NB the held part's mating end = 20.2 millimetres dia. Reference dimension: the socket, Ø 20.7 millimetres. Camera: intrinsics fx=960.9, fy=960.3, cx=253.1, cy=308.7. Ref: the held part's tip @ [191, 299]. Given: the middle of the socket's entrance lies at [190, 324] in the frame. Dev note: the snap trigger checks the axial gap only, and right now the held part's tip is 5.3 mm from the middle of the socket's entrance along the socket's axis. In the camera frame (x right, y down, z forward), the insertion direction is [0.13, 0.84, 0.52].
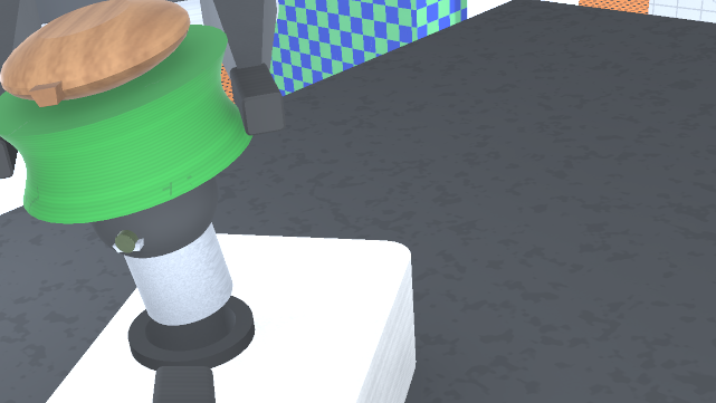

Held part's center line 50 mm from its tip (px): [112, 93]
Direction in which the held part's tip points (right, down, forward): [0.27, 0.81, 0.53]
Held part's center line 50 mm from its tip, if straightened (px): [150, 84]
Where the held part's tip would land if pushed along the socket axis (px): [194, 319]
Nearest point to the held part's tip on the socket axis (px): [186, 304]
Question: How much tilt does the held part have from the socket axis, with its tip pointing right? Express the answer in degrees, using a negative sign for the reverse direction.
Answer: 9
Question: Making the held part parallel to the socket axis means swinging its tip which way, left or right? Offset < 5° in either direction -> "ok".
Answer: Left
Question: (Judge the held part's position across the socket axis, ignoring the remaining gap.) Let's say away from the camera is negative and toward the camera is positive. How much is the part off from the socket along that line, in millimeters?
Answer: -1.9 mm
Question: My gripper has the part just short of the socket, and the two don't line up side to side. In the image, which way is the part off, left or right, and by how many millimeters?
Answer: Right, 1.2 mm
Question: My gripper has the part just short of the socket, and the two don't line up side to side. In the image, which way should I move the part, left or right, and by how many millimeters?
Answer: Left, 1.2 mm
